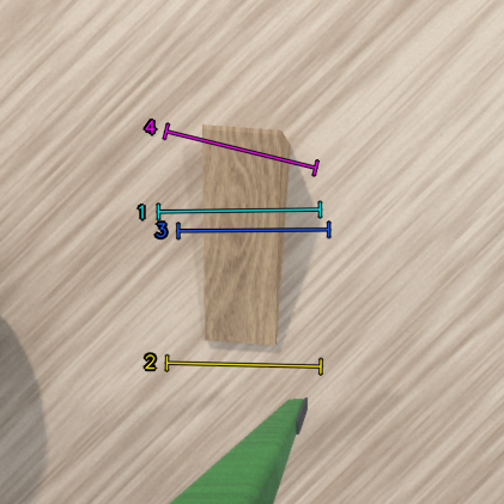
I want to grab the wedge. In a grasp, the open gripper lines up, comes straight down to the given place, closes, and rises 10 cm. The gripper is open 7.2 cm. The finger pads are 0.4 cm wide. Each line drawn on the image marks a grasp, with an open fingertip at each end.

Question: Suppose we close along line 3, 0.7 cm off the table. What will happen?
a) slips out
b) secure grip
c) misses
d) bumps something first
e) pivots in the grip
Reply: b
